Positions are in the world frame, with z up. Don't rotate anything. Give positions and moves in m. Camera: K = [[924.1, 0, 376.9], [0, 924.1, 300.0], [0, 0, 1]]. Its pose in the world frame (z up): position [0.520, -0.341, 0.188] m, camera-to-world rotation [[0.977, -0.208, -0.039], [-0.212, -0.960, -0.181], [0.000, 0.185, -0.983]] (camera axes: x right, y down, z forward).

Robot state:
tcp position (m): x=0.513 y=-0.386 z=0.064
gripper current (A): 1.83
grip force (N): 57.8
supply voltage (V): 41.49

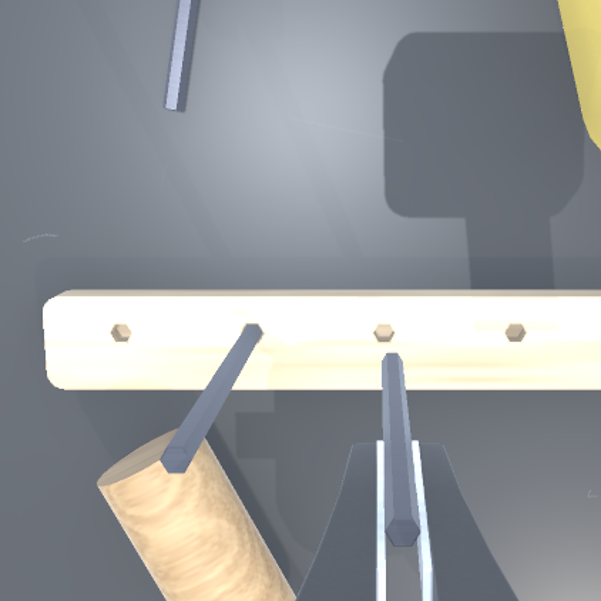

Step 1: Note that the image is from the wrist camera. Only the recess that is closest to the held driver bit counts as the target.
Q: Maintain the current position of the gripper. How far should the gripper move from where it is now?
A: x=0.000 y=0.000 z=0.000
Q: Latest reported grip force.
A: 57.8 N
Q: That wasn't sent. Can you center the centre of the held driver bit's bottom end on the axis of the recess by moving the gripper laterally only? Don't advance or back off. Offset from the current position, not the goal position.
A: x=-0.001 y=0.004 z=0.000
